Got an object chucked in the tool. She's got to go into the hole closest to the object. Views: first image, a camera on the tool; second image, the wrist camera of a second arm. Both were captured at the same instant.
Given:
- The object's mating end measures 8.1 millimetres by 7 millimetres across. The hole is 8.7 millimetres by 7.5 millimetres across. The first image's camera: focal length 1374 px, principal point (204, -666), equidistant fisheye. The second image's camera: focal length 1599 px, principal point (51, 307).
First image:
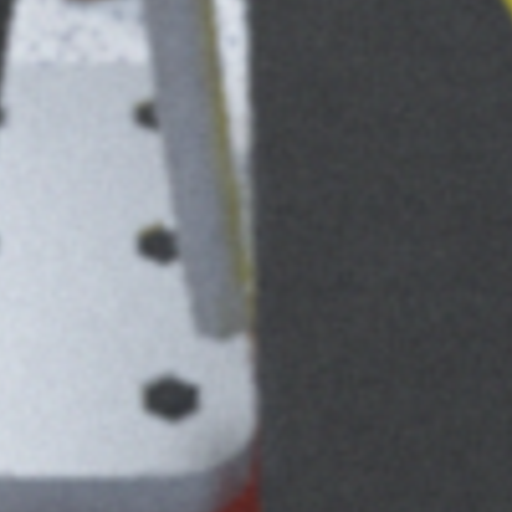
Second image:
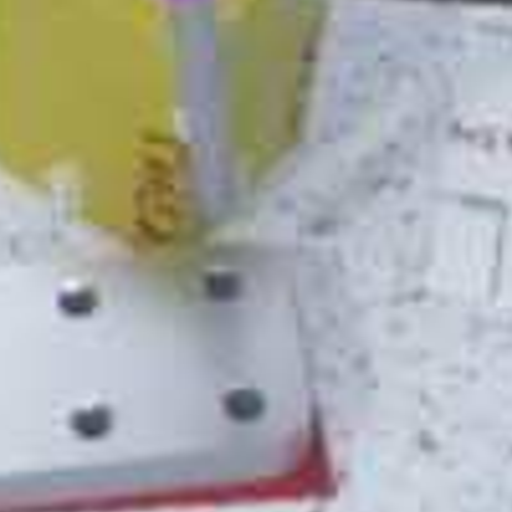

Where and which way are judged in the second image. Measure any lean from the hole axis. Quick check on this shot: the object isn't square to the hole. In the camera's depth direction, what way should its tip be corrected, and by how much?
Toward the camera, 6°
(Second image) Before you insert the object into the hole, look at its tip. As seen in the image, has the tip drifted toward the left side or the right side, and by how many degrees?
The right side, 4 degrees
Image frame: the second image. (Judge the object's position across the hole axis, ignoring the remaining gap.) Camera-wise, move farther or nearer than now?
Nearer
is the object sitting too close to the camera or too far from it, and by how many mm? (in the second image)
too far from the camera, 7 mm
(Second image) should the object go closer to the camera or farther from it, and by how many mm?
closer to the camera, 7 mm
